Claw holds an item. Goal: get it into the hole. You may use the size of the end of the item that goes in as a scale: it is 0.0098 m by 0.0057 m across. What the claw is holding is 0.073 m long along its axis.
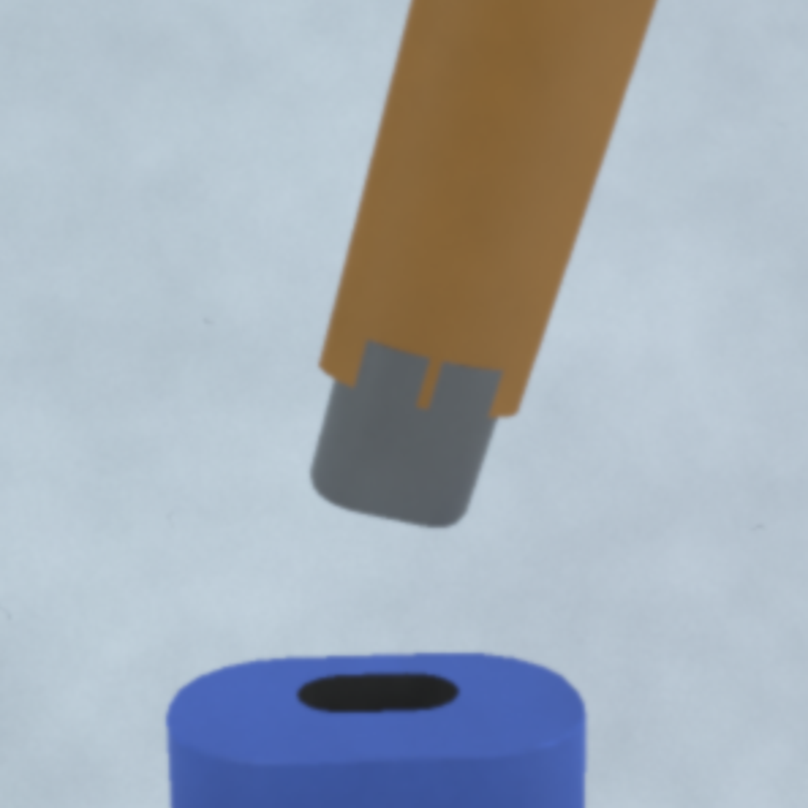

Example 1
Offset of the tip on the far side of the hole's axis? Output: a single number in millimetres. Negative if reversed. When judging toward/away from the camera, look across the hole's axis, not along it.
-3.9

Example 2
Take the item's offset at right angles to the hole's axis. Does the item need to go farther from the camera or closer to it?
Farther from the camera, by 3.9 mm.

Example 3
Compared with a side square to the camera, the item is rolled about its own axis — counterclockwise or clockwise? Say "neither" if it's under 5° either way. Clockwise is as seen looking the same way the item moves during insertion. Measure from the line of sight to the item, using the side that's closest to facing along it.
Counterclockwise

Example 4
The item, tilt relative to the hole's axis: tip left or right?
Left

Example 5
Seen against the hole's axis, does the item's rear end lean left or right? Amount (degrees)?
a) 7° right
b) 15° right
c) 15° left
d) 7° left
b

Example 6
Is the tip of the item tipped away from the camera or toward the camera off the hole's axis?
Away
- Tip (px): x=386, y=496
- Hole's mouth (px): x=377, y=692
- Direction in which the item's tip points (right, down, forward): [-0.24, 0.87, 0.43]
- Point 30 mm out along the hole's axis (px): x=370, y=226
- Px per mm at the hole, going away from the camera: 5.9
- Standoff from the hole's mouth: 14.0 mm
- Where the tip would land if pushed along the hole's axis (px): x=389, y=716
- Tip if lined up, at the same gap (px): x=374, y=482
